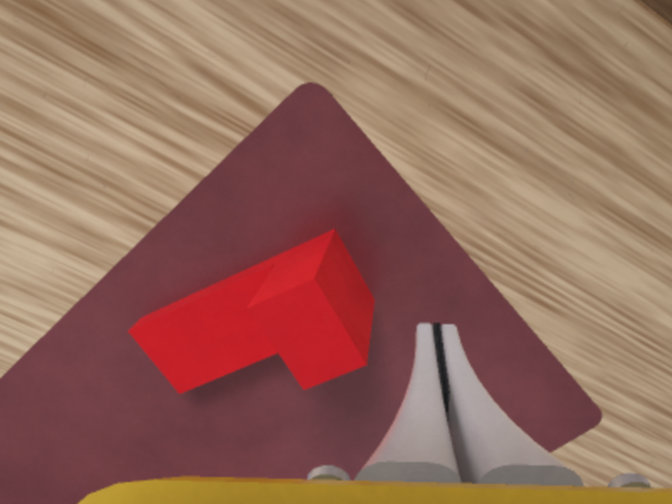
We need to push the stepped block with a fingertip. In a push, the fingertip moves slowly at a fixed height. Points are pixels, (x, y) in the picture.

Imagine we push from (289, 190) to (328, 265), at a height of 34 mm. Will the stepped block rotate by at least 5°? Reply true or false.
true
